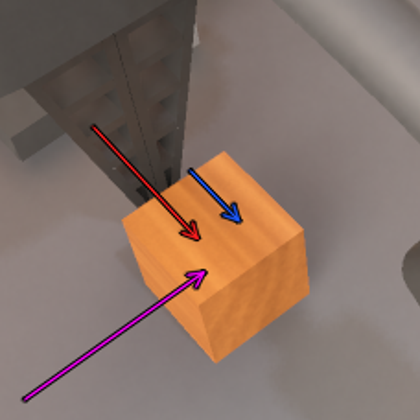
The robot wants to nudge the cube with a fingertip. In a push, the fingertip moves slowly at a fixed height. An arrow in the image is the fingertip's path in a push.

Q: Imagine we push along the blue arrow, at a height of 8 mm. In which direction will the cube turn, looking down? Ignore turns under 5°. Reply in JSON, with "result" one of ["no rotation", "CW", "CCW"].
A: {"result": "CW"}
